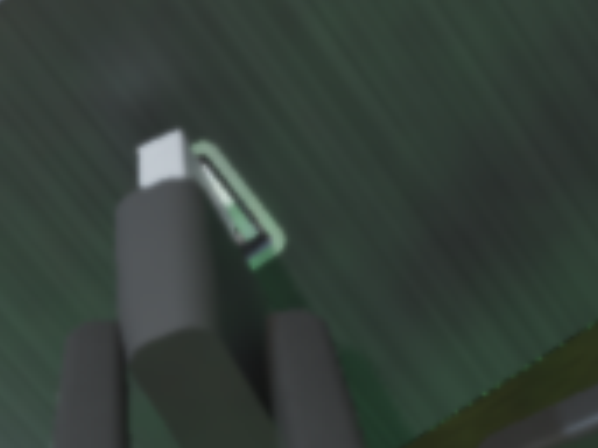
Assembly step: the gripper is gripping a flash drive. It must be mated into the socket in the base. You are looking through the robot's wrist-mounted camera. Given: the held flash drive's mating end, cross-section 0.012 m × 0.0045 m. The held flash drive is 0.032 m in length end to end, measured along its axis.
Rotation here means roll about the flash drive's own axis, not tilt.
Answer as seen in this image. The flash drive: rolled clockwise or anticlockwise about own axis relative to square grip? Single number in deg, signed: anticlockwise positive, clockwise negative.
24
